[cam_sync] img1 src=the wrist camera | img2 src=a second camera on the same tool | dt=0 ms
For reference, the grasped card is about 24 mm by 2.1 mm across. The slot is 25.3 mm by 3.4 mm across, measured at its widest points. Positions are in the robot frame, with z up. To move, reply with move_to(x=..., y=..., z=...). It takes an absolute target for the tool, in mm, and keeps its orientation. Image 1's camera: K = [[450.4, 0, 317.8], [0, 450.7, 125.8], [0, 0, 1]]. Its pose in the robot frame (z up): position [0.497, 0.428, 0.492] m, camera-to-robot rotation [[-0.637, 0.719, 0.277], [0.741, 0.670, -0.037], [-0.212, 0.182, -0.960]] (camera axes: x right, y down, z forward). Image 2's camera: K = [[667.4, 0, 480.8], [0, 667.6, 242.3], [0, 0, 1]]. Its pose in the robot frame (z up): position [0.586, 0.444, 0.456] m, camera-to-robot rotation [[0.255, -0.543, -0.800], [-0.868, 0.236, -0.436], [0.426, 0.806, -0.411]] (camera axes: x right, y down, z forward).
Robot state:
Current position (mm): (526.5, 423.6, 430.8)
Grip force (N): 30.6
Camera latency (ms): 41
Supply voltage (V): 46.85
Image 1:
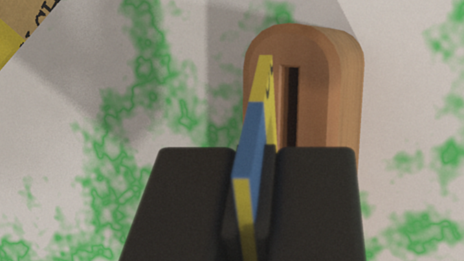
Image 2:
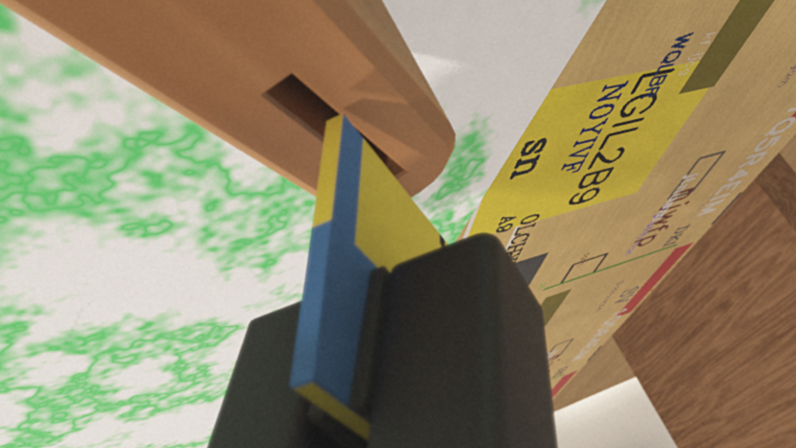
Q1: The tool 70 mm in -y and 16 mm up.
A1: move_to(x=526.5, y=353.6, z=446.8)

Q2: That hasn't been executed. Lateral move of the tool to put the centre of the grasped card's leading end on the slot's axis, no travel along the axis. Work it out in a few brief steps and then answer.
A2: Now at (526.5, 423.6, 430.8)
Move by (2.3, 3.8, 0.0)
x: 526.5 + 2.3 = 528.8
y: 423.6 + 3.8 = 427.4
z: 430.8 + 0.0 = 430.8
So: move_to(x=528.8, y=427.4, z=430.8)
